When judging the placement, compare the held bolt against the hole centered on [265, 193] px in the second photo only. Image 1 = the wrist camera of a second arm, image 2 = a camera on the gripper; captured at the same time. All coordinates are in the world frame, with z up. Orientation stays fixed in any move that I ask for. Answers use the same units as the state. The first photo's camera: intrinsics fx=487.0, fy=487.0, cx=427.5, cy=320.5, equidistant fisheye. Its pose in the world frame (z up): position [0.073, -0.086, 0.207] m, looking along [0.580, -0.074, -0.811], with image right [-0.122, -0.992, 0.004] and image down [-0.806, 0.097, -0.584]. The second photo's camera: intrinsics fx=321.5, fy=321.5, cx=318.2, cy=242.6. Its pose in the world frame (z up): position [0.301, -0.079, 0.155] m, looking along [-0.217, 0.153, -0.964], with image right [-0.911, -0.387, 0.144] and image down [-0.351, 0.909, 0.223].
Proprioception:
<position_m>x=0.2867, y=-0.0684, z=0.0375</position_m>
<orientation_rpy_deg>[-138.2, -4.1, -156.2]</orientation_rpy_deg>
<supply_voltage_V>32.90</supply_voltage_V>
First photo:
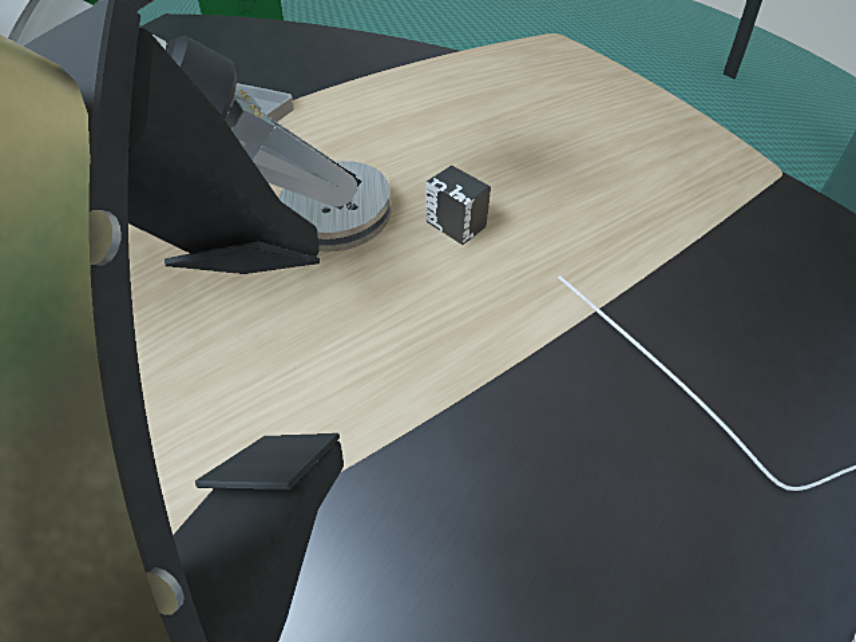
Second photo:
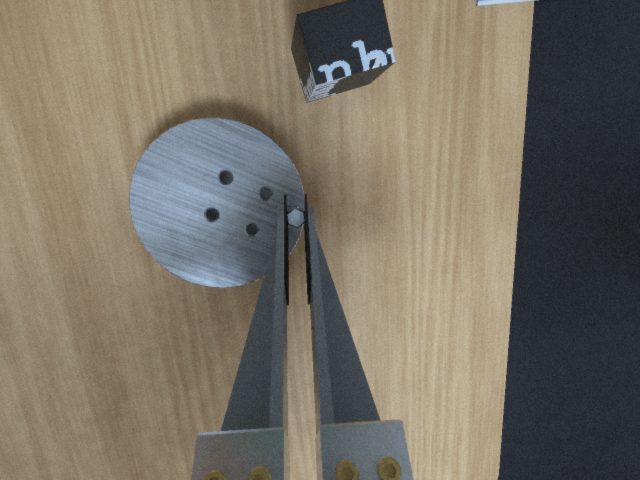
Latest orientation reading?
[-138.2, -4.1, -156.2]

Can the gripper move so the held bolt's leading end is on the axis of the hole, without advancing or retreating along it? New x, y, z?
x=0.2999, y=-0.0694, z=0.0375

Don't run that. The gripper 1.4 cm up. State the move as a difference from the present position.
x=0.0000, y=0.0000, z=0.0140
